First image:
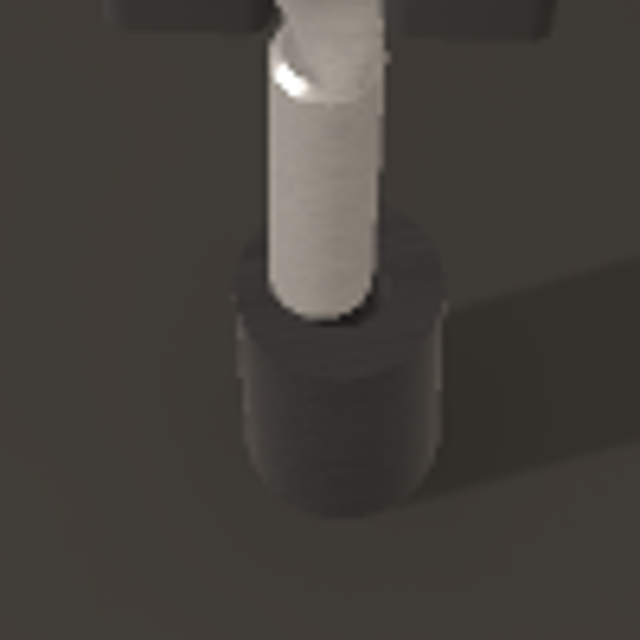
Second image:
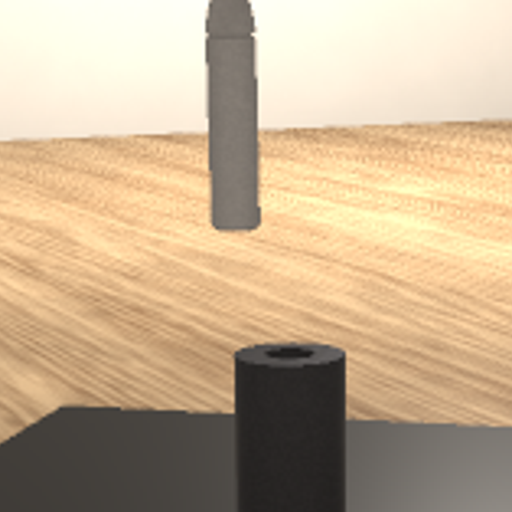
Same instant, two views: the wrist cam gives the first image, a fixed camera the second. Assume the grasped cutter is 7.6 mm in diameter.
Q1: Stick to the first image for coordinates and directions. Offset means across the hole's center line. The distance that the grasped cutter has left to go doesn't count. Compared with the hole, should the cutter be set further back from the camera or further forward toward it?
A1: Further back

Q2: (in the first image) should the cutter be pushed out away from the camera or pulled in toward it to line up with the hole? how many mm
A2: pushed out away from the camera, 9.7 mm

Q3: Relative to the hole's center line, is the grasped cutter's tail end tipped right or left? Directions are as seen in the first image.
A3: right
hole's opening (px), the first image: x=339, y=285
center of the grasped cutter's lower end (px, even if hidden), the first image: x=320, y=277
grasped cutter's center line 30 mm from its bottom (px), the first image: x=327, y=46
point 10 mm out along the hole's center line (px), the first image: x=338, y=222
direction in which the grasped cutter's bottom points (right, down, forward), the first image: [-0.01, 0.58, 0.82]
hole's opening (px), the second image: x=289, y=353
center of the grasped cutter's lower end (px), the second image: x=236, y=228
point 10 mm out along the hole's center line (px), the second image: x=289, y=289
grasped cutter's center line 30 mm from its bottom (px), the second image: x=230, y=32
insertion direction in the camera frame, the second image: [-0.01, 0.99, 0.17]
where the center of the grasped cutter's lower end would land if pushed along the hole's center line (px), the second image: x=237, y=346
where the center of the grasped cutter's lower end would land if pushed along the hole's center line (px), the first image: x=324, y=393
